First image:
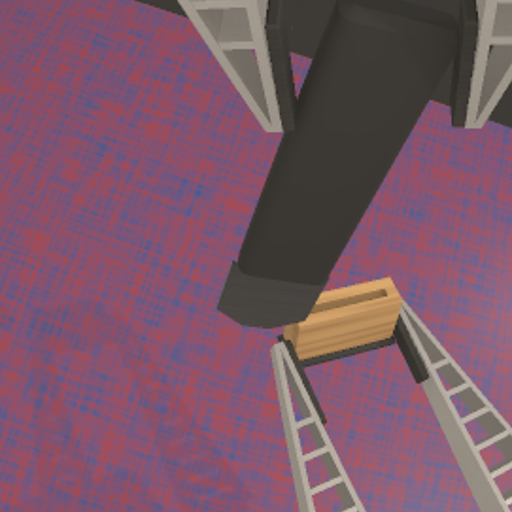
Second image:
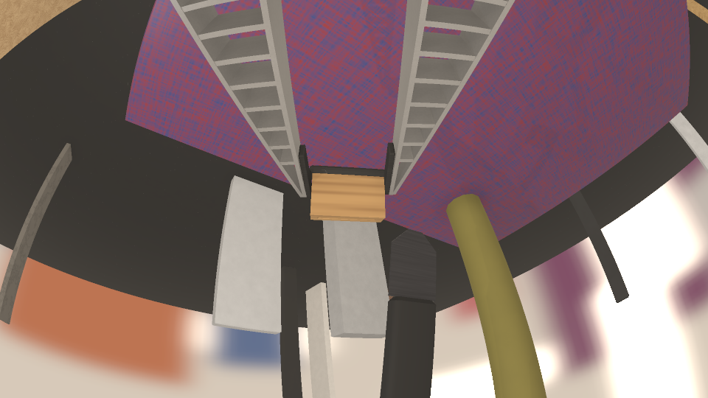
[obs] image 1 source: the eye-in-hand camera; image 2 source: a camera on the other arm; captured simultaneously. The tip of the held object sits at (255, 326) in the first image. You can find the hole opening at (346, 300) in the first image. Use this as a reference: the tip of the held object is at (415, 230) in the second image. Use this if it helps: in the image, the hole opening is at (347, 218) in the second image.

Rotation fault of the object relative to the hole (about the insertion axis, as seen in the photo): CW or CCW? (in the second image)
CW
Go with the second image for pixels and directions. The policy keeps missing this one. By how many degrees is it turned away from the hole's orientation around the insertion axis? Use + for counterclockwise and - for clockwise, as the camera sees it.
-18.3°
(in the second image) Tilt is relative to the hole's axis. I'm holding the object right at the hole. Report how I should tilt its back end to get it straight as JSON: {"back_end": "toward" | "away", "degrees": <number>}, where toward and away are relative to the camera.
{"back_end": "away", "degrees": 10.9}
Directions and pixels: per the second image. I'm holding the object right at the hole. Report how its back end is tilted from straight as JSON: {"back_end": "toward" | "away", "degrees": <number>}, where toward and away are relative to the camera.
{"back_end": "toward", "degrees": 10.9}
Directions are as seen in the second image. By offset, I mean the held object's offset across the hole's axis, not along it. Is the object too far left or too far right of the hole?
right
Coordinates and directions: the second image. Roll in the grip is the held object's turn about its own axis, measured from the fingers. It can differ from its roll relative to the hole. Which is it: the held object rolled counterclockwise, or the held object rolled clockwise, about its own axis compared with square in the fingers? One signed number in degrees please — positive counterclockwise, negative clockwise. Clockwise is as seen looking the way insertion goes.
2.2
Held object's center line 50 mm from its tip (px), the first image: (299, 230)
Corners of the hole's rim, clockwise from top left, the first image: (303, 306), (384, 287), (388, 295), (307, 314)
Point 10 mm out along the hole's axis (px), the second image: (346, 239)
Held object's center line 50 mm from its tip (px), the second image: (410, 340)
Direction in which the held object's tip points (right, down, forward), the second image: [0.09, -0.89, 0.44]
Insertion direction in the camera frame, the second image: [0.01, -0.96, 0.28]
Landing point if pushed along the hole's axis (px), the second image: (414, 218)
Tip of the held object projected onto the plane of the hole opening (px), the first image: (254, 337)
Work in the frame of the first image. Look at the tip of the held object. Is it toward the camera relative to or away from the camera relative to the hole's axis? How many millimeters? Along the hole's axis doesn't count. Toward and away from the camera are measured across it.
Toward, 19 mm
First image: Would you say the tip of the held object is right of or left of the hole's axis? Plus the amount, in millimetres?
Left, 25 mm
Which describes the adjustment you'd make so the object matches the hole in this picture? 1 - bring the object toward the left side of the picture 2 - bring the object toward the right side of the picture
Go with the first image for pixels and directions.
2
